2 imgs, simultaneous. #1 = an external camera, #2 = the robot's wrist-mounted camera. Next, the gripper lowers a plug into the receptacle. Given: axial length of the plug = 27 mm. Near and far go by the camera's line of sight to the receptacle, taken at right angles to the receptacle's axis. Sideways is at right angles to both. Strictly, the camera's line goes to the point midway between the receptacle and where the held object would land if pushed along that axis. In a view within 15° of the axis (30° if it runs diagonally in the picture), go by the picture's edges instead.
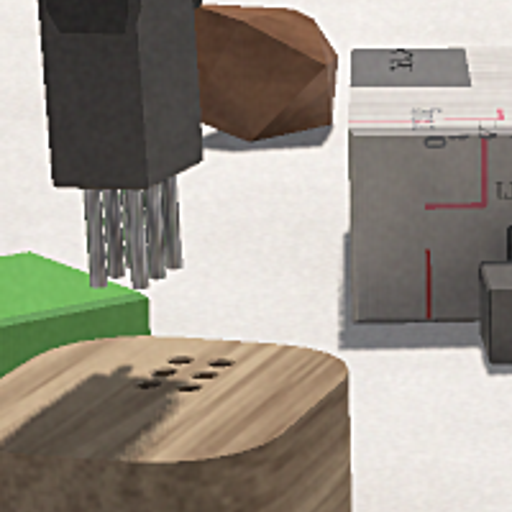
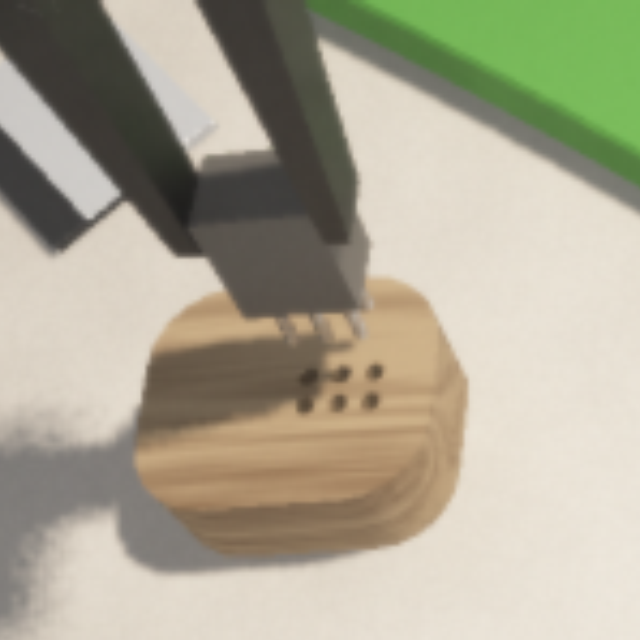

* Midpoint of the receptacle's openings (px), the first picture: [184, 373]
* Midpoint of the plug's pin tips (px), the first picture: [137, 277]
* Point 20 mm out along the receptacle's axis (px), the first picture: [174, 132]
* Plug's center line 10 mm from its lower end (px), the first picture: [128, 156]
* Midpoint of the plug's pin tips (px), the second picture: [330, 322]
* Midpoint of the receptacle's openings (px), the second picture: [338, 388]
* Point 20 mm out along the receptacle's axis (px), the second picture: [281, 303]
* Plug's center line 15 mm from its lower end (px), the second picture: [290, 248]
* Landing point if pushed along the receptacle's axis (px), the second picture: [350, 354]
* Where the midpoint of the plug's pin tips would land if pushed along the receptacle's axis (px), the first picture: [141, 367]
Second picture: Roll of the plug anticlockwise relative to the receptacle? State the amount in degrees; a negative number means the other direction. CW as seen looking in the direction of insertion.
0
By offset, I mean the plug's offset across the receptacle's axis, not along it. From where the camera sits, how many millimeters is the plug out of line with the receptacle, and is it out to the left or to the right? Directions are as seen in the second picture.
3 mm, to the right
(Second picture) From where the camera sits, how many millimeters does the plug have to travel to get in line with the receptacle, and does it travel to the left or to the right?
3 mm, to the left
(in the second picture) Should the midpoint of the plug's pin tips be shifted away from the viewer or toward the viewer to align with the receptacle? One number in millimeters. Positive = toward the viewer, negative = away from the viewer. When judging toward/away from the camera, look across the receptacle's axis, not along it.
3
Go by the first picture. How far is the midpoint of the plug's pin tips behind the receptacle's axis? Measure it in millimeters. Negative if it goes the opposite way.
2
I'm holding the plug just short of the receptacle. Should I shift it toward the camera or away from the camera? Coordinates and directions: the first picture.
I should shift it toward the camera.
